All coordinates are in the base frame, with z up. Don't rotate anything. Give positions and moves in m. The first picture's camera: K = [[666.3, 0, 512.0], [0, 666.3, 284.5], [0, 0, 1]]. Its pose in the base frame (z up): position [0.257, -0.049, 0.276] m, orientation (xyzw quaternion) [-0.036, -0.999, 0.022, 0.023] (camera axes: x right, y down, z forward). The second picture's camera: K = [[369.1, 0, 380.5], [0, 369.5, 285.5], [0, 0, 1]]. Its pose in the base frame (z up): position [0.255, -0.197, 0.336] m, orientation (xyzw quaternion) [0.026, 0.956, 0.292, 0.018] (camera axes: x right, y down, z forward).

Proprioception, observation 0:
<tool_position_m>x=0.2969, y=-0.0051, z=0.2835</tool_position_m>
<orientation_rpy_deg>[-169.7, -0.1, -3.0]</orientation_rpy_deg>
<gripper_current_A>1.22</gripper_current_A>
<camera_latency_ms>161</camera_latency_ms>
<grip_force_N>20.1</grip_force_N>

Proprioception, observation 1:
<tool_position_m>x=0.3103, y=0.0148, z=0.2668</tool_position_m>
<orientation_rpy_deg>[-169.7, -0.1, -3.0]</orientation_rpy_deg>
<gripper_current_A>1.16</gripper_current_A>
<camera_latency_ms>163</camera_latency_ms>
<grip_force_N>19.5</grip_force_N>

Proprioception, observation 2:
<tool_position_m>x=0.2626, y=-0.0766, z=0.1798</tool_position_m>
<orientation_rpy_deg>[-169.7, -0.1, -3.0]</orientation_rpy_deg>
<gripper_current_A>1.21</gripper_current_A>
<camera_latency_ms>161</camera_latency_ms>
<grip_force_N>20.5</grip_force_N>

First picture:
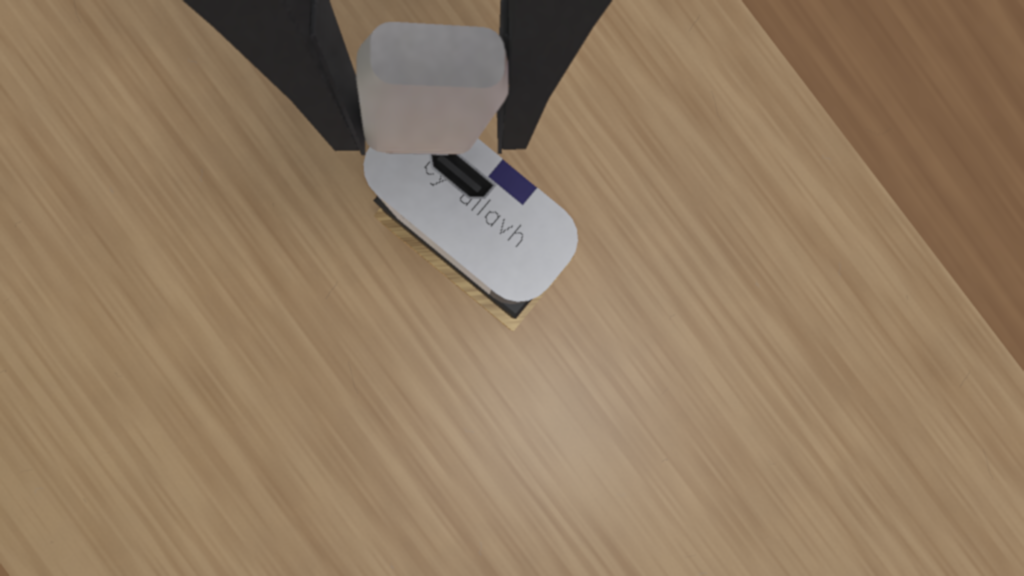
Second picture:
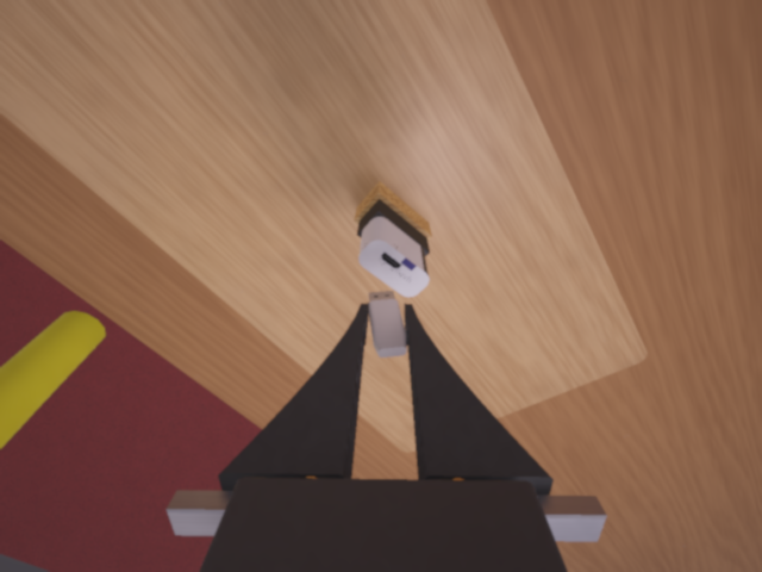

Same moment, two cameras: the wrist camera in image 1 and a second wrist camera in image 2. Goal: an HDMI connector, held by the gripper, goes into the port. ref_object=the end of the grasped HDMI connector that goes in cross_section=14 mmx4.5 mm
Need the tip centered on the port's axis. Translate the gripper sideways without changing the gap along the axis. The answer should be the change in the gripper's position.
x=-0.0058, y=-0.0016, z=0.0000
